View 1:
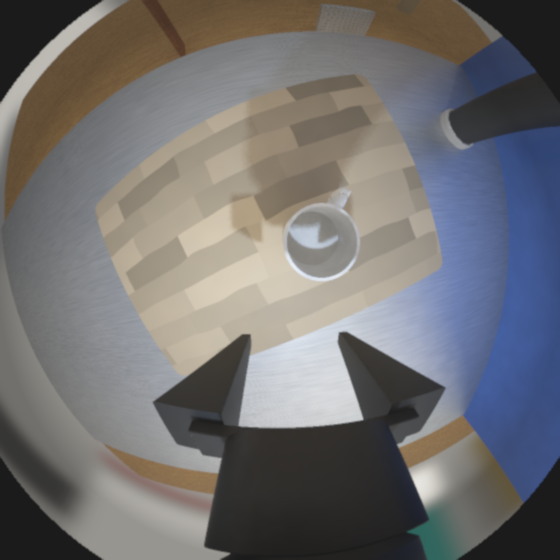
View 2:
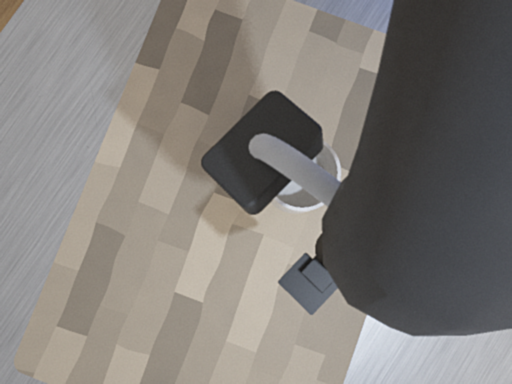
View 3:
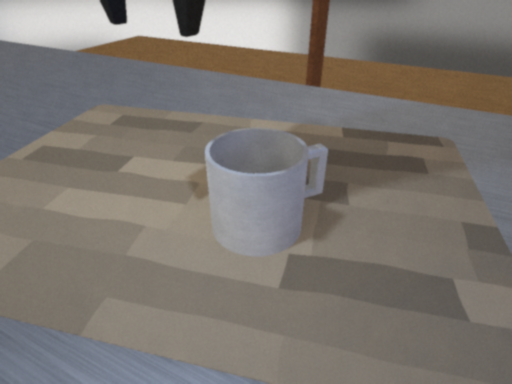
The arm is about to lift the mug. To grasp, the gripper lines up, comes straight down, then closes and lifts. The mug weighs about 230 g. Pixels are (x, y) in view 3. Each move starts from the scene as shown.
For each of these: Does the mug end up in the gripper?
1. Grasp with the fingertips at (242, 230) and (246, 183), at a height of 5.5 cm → Yes
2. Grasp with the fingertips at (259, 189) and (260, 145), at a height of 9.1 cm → No
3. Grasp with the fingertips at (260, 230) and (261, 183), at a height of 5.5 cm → Yes
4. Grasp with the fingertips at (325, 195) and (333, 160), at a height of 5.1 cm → No
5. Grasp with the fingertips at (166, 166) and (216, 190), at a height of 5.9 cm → No
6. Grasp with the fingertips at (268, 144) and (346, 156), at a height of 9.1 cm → No
